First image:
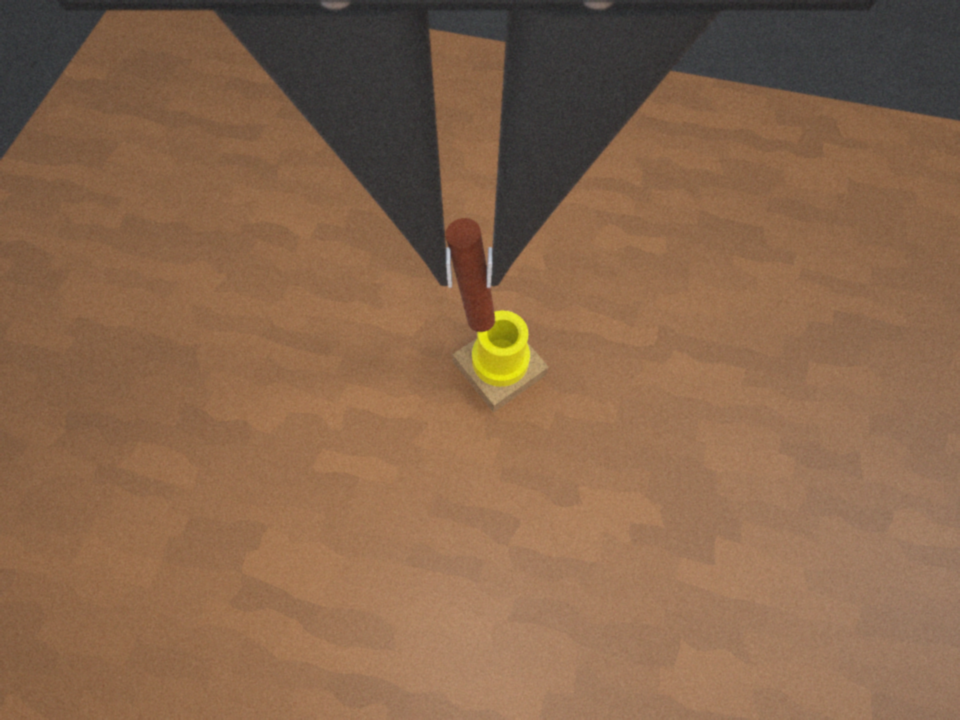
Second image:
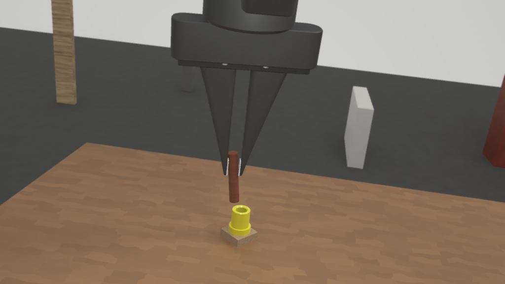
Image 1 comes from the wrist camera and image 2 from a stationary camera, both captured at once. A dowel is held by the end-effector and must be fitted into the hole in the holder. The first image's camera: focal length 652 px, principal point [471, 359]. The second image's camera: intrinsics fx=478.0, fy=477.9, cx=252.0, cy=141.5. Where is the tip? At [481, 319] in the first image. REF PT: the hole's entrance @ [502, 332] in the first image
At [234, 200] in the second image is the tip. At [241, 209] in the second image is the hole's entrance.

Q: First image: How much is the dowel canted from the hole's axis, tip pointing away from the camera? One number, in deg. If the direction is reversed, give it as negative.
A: 1
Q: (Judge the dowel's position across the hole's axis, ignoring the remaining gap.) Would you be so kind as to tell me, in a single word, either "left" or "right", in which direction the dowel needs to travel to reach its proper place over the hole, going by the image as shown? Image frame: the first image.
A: right
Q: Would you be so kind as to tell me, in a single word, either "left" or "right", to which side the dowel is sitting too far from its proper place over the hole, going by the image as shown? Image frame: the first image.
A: left
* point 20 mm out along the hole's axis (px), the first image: [505, 304]
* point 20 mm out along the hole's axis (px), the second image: [243, 191]
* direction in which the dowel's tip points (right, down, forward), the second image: [0.02, 0.93, 0.38]
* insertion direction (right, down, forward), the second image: [-0.09, 0.93, 0.35]
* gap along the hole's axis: 9 mm
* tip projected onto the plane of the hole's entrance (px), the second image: [233, 208]
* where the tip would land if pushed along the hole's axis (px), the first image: [481, 332]
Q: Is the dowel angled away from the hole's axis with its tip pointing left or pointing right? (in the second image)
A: right
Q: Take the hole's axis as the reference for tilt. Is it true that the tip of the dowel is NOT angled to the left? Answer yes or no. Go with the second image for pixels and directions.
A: yes
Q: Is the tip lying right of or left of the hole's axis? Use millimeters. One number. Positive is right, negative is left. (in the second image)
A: -8
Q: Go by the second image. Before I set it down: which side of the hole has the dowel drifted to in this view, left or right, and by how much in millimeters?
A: Left, 8 millimeters
